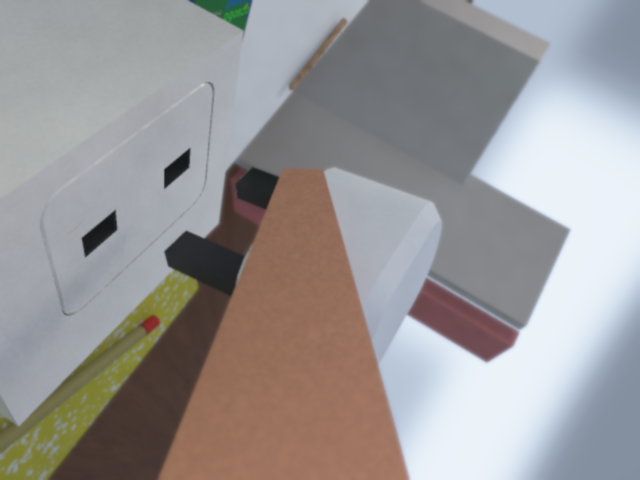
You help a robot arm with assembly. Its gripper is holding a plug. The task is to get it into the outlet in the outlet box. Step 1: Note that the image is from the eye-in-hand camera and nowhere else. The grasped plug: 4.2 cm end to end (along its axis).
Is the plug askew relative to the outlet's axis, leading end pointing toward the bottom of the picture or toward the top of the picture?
Down
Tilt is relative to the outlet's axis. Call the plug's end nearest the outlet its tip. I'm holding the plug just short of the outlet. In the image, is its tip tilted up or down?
Down
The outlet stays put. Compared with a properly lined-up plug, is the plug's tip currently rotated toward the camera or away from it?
The tip is rotated 11.6° away from the camera.
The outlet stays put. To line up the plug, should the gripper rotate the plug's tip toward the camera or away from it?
Rotate the tip 11.6° toward the camera.
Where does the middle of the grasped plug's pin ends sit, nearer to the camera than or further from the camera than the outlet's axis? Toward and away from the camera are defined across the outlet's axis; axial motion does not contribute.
Further
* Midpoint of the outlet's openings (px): [141, 198]
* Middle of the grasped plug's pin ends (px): [211, 212]
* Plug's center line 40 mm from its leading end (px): [397, 290]
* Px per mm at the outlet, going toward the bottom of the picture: 5.2
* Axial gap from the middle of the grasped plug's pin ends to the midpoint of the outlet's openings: 0.0123 m
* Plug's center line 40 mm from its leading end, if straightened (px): [386, 319]
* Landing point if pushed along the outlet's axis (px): [160, 181]
